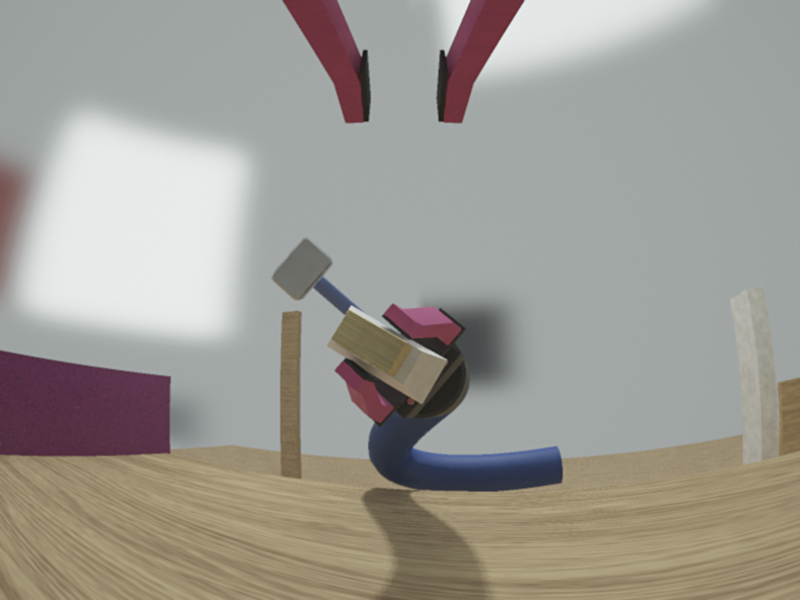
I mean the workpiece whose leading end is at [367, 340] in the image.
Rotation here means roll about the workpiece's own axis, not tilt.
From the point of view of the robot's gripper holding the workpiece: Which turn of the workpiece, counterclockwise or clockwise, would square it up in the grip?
Counterclockwise

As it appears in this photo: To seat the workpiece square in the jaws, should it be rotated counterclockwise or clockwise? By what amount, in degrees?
11° clockwise

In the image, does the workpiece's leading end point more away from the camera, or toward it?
Toward
